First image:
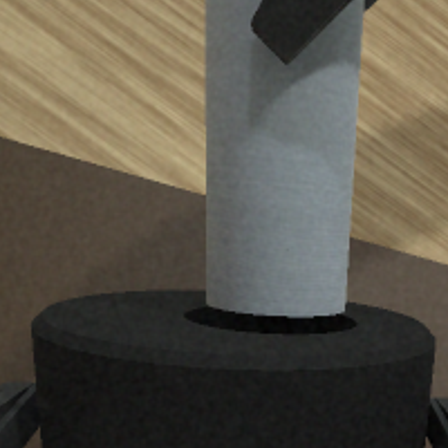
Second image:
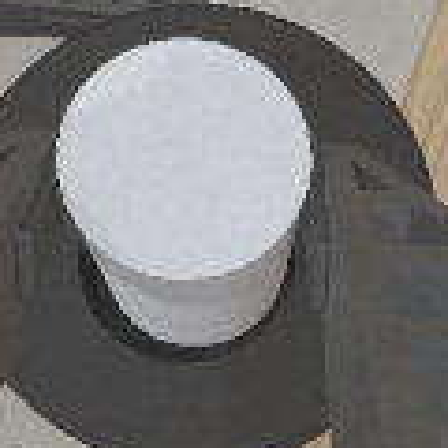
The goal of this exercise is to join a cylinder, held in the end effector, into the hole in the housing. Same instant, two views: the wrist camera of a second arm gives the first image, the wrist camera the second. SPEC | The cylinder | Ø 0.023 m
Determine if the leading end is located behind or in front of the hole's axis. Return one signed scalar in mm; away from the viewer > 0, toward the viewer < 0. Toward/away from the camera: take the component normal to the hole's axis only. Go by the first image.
1.3
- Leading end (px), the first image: (276, 305)
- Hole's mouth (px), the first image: (272, 318)
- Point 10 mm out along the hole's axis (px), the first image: (273, 255)
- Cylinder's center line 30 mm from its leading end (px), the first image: (282, 106)
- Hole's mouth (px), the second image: (188, 256)
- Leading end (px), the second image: (196, 258)
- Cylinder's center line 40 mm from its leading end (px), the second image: (188, 177)
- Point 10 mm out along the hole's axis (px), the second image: (185, 239)
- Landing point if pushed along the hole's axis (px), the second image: (197, 261)
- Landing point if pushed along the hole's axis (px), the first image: (276, 317)
